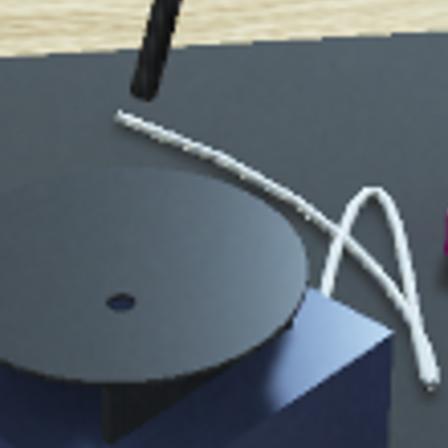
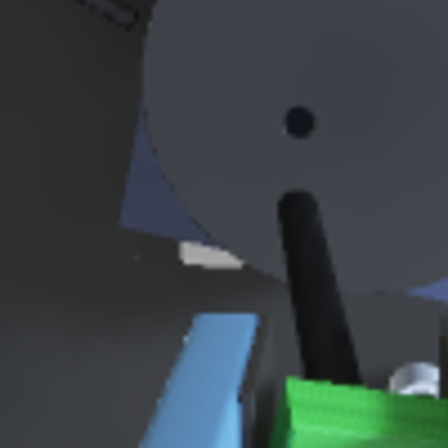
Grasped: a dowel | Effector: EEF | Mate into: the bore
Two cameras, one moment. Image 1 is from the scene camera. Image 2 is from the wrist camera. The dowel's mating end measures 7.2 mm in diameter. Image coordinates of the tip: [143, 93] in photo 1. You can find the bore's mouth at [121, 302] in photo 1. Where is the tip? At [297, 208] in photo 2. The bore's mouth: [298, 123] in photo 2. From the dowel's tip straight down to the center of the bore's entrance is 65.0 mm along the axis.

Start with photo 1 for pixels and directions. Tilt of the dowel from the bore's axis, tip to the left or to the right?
left
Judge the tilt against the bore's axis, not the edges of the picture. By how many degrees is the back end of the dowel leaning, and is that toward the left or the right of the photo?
14°, toward the right.
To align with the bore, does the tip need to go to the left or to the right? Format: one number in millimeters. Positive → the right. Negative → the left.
-7.0
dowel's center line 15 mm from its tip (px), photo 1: [156, 43]
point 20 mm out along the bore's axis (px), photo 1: [119, 241]
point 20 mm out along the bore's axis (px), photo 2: [292, 135]
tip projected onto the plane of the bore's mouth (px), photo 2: [315, 147]
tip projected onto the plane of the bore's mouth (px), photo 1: [147, 301]
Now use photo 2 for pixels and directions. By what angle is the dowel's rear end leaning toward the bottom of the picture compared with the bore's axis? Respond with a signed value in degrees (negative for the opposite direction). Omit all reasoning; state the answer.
11
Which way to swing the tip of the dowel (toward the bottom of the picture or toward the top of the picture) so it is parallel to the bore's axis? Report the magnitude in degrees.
down, 11°
